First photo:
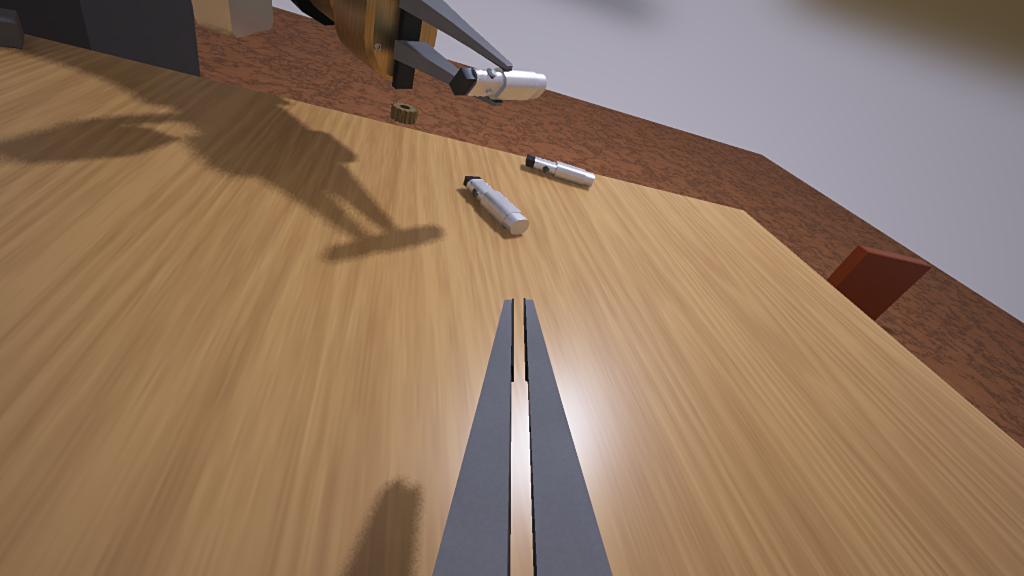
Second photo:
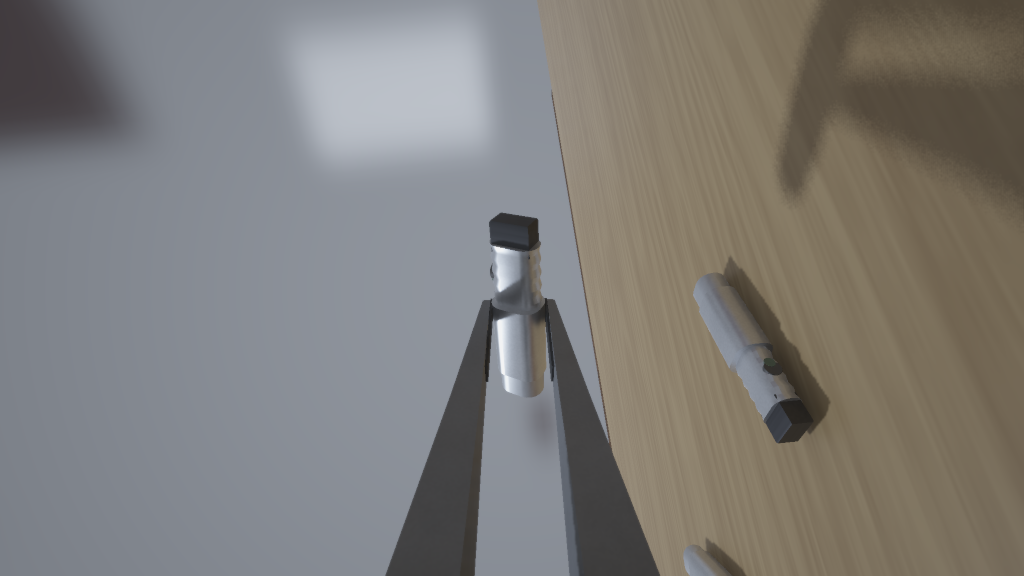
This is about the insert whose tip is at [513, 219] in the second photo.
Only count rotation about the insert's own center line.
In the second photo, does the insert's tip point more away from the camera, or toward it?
toward

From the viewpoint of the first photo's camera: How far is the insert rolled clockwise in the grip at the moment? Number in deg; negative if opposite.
27.7

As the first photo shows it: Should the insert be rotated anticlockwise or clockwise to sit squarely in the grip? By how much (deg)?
anticlockwise, 27.7°
